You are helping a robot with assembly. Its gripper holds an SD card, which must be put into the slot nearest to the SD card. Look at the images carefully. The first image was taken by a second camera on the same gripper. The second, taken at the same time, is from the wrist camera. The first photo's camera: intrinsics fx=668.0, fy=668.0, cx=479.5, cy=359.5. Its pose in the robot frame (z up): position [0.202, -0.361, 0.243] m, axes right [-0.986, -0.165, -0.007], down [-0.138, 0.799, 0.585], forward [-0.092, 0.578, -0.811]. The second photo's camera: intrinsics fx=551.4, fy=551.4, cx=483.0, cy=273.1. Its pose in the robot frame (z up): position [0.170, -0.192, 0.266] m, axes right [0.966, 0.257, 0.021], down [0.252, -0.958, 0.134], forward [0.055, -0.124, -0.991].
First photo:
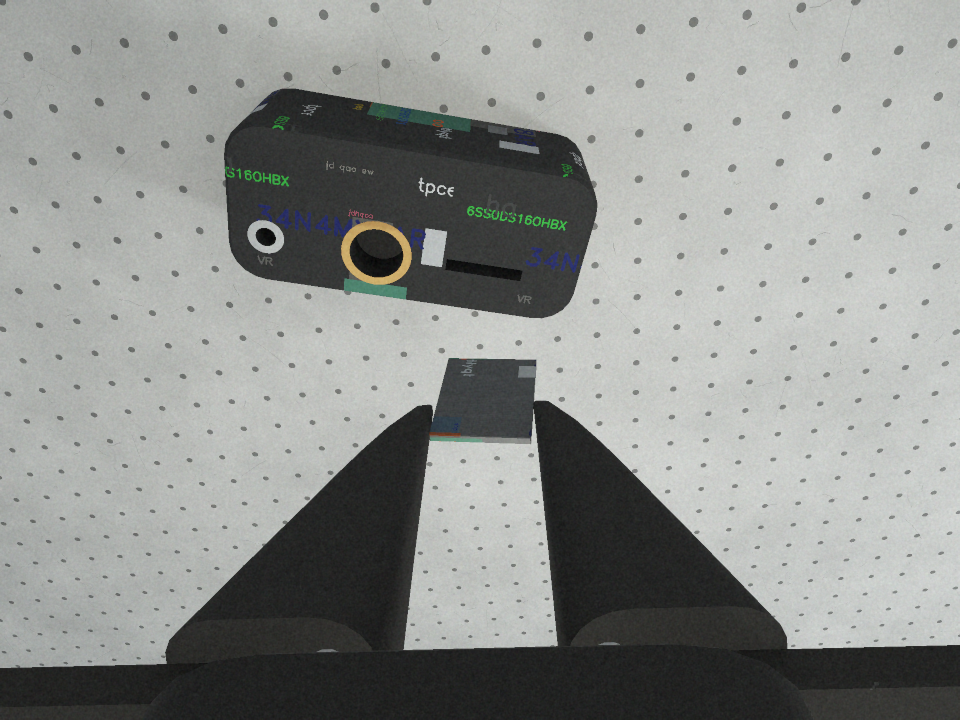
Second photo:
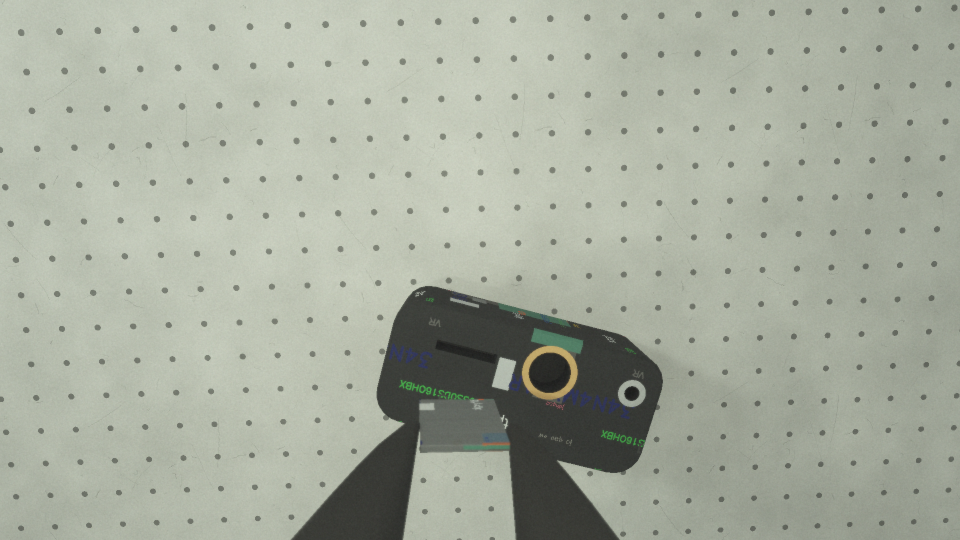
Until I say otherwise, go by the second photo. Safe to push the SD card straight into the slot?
No. Tilt the SD card's tail end 6° to the left, pivoting on its leading end. Twist it 13° clockwise, as seen from its tail end. Move the SD card 2.5 mm to the right and 1.3 mm nearer to the camera. Then slide it straight in.

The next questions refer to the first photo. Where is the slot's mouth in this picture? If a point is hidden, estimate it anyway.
(483, 270)

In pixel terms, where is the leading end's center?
(492, 361)

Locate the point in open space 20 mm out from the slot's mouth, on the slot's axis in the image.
(483, 300)

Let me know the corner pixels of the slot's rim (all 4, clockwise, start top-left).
(446, 258), (522, 270), (520, 281), (445, 269)

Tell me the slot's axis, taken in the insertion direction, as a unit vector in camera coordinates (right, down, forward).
[0.01, -0.59, 0.81]

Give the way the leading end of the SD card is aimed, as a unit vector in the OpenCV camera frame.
[0.11, -0.57, 0.81]

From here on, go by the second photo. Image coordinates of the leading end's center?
(456, 402)

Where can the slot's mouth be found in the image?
(466, 351)

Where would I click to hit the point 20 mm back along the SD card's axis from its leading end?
(461, 429)

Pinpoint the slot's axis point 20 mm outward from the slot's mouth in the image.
(465, 366)

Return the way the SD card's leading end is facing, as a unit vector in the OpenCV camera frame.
[-0.12, -0.16, 0.98]

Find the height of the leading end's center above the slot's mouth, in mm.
55.0 mm

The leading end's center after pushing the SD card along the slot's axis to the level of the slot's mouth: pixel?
(460, 354)

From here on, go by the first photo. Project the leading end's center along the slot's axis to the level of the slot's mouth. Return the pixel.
(491, 266)

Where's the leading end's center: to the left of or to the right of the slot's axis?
Right

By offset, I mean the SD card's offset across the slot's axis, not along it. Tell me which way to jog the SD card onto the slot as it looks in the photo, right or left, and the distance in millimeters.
Left, 2.4 millimeters

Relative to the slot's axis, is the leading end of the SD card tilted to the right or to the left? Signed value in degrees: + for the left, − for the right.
-6

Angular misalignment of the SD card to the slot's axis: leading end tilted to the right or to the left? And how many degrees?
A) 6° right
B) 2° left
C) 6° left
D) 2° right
A
